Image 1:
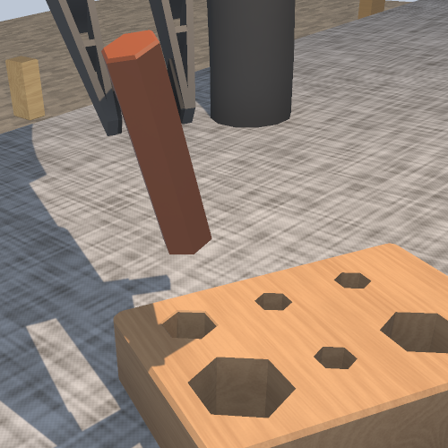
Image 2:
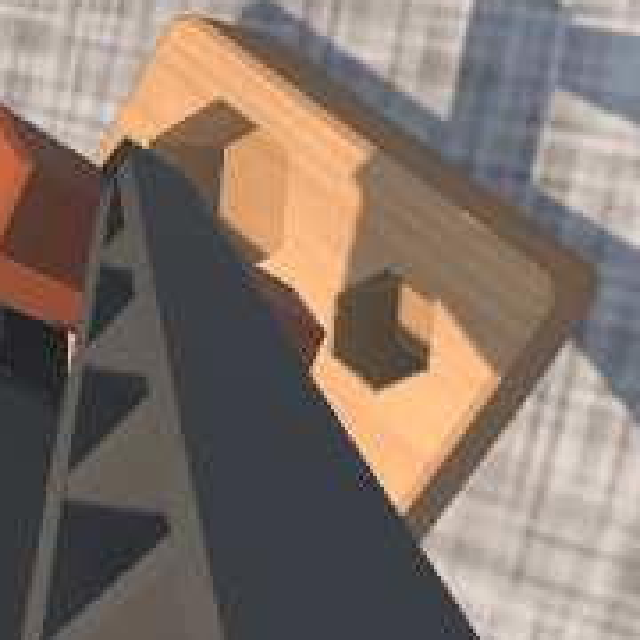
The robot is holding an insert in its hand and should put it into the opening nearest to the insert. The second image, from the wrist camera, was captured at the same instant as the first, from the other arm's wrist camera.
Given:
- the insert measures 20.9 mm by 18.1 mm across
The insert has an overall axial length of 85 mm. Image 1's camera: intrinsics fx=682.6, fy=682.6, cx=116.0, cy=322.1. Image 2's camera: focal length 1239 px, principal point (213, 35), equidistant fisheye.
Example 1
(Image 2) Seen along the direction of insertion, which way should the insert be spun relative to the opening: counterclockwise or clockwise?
It should be spun counterclockwise.

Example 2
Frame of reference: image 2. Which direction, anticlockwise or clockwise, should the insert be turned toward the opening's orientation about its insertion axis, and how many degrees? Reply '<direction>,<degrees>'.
anticlockwise,11

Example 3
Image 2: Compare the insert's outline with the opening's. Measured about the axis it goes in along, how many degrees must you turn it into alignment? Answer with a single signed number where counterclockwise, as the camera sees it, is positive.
+11 degrees

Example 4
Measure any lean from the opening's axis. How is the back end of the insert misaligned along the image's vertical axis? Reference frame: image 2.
Tilted up

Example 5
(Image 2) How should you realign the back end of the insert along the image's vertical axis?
Tilt it down

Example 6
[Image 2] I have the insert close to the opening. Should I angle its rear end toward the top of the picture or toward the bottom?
Bottom

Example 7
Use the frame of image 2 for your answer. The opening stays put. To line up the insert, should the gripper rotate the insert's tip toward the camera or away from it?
Rotate the tip 8° toward the camera.

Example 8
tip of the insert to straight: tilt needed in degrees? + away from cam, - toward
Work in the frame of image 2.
-8°
